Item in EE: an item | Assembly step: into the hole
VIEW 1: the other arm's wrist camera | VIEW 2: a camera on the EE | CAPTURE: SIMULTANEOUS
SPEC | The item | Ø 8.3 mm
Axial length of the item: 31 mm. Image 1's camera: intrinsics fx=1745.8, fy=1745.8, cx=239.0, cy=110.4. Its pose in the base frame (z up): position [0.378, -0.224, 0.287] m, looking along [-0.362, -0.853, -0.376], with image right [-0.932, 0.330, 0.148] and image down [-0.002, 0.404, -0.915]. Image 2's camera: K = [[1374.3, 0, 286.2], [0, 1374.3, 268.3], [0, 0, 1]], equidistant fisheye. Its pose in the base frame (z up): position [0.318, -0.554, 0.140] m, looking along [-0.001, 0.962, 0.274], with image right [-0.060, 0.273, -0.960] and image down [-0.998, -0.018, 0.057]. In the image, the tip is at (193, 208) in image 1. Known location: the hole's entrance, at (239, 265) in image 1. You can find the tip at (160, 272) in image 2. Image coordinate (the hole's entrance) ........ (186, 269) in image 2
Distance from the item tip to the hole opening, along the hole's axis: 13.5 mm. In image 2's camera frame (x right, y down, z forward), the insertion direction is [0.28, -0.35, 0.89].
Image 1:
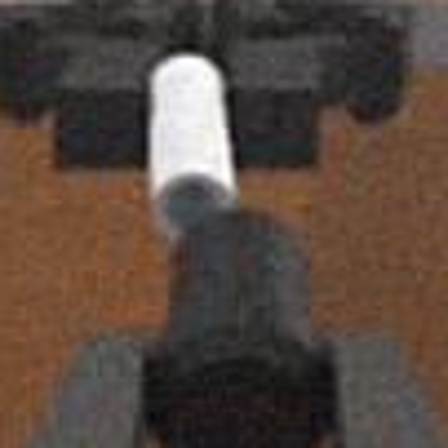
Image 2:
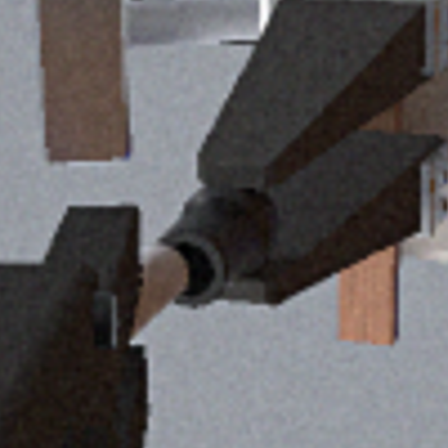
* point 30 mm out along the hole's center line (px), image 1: (239, 128)
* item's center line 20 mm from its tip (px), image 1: (188, 126)
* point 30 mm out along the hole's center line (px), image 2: (108, 348)
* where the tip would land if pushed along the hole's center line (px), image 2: (192, 241)
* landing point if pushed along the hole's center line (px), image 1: (190, 275)

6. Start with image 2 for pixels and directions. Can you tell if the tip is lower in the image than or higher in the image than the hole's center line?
higher

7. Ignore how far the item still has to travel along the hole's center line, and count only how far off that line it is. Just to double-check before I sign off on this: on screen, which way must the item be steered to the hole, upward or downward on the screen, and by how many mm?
Downward, 4.7 mm

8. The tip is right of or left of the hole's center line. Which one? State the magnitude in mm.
1.1 mm right

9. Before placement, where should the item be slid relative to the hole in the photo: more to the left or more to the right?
It should be slid more to the left.

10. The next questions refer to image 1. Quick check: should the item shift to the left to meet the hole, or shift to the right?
It should shift to the right.

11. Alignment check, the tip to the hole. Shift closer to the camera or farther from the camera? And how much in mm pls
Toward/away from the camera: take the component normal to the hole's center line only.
1.2 mm closer

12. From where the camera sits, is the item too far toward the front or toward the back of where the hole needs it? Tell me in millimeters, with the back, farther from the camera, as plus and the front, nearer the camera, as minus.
+1.2 mm
